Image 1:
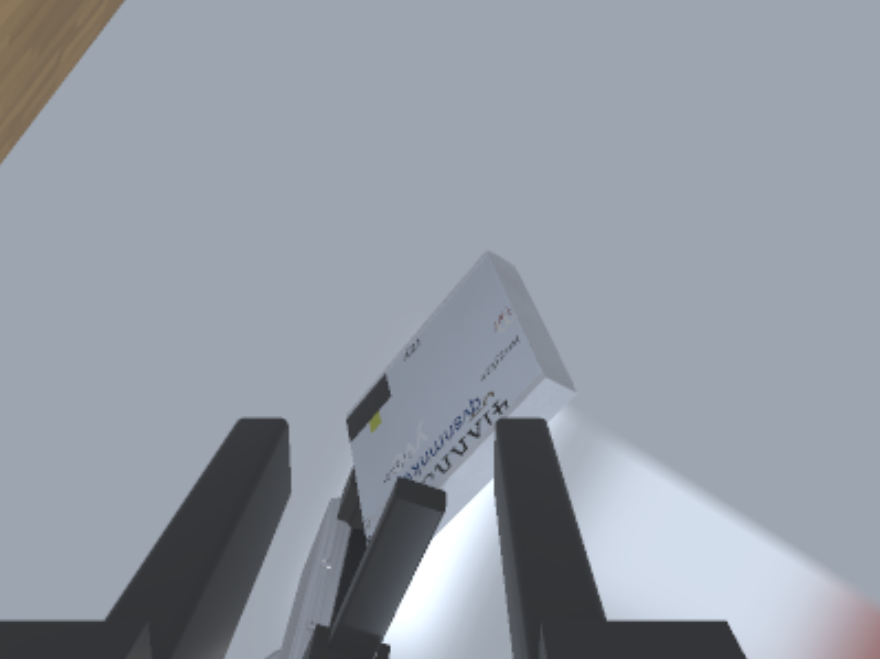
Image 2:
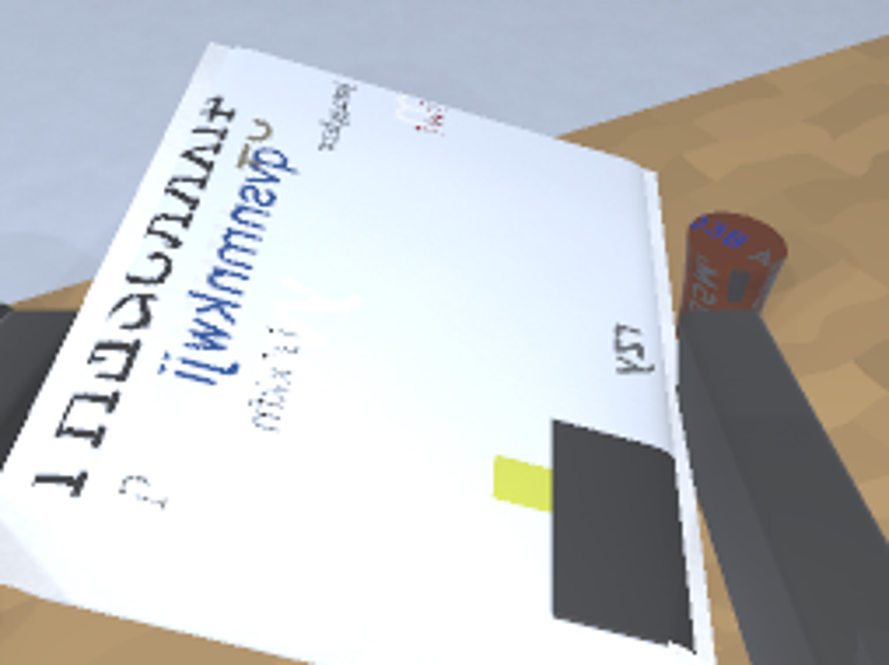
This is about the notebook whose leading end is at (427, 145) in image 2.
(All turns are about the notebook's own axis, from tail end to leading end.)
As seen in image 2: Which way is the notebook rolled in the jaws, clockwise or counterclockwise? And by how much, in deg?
clockwise, 17°
